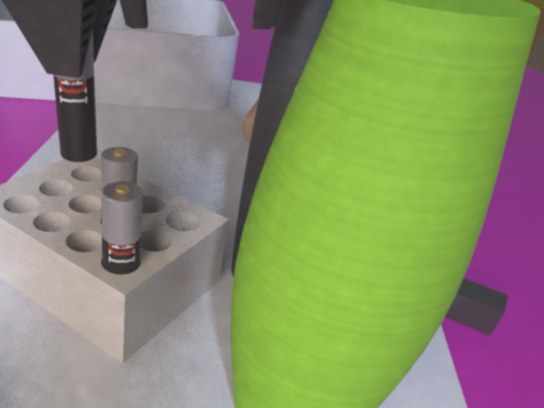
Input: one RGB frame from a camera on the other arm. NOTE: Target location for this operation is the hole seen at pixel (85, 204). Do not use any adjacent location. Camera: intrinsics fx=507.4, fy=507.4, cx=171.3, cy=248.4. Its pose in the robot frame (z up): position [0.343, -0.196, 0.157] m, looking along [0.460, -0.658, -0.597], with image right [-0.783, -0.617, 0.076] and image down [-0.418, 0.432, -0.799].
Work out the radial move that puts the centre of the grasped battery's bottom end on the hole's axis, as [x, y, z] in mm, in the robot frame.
[5.5, -8.1, 0.0]
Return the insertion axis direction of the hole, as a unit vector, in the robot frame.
[0.00, 0.00, -1.00]
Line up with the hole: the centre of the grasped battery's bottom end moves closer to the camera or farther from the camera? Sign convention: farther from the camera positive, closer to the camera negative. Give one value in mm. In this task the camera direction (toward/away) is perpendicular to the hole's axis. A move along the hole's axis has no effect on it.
+9.5
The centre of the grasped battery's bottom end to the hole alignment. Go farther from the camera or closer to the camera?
farther
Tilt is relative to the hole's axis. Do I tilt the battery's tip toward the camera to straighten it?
Yes.
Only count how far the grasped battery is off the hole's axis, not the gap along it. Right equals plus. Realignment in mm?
2.2 mm
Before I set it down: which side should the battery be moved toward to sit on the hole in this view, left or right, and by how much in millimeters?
Right, 2.2 millimeters
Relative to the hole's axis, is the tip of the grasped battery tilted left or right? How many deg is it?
1 degree right
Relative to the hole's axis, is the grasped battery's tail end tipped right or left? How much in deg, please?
1 degree left
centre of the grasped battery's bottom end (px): (79, 153)
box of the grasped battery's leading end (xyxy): [60, 145, 97, 163]
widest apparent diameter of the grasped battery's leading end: 37 px
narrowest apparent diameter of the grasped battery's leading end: 18 px
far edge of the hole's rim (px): (85, 195)
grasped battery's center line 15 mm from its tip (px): (76, 117)
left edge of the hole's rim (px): (68, 204)
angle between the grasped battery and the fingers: 5 degrees
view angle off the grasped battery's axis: 61 degrees
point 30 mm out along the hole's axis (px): (84, 140)
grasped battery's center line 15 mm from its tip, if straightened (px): (77, 117)
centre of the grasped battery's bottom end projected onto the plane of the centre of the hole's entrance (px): (81, 216)
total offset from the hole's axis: 9.7 mm
